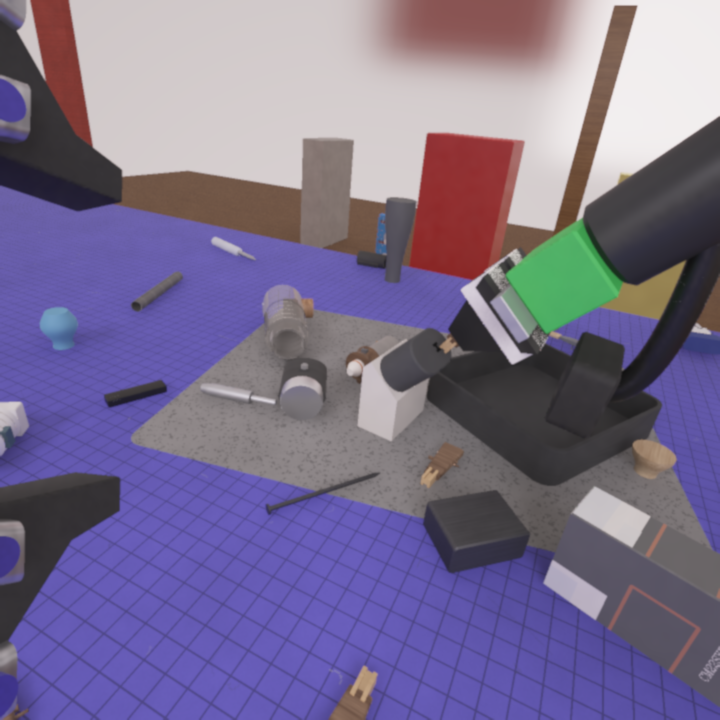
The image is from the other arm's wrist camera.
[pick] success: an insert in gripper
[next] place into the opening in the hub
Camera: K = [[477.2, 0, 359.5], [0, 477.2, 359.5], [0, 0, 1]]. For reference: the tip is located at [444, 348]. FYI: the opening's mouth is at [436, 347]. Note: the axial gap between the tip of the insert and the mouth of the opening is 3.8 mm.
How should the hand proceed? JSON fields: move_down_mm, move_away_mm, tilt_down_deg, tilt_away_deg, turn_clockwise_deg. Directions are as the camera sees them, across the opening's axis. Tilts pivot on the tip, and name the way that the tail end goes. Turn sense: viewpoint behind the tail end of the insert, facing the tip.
{"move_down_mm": -3.0, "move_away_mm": -0.2, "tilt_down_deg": 9, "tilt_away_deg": 3, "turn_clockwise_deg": 2}
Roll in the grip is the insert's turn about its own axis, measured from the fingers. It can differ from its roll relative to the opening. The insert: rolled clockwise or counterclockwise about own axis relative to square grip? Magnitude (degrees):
Can't tell exactly from this view: probably between 28.0° clockwise and 20.0° counterclockwise. A closer look or another angle would help.
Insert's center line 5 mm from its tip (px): [449, 343]
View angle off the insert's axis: 55.9°
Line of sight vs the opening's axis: 58.3°
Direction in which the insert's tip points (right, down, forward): [-0.51, 0.53, 0.67]
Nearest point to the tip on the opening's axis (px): [441, 344]
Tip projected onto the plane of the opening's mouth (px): [439, 351]
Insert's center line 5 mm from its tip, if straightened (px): [450, 344]
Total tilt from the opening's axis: 9.3°
